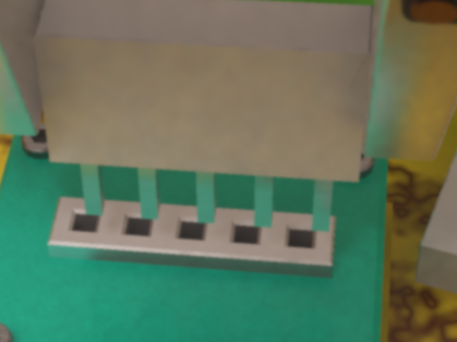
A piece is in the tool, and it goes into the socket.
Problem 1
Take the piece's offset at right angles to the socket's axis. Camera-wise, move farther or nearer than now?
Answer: Farther
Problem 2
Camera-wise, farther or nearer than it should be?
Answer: Nearer
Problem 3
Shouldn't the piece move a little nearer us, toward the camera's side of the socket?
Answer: No
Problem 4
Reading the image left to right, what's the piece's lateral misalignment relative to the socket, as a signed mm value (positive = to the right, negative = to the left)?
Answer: +2 mm
